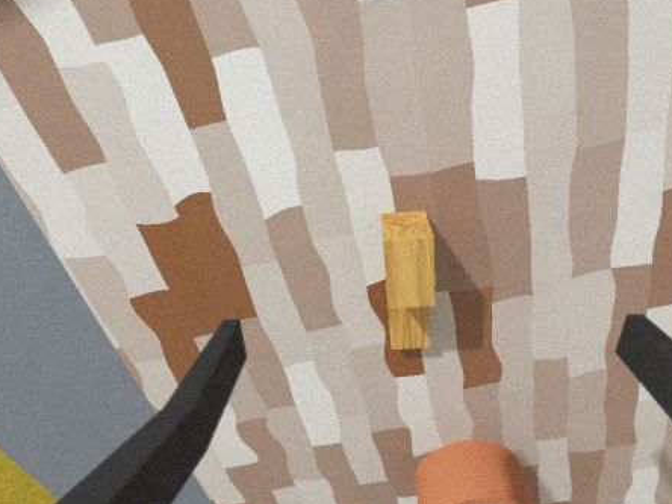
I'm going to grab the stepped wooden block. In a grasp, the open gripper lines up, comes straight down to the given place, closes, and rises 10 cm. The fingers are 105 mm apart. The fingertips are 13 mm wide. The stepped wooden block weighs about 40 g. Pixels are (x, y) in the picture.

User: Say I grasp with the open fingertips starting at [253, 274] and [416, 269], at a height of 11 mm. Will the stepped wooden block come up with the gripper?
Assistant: No.
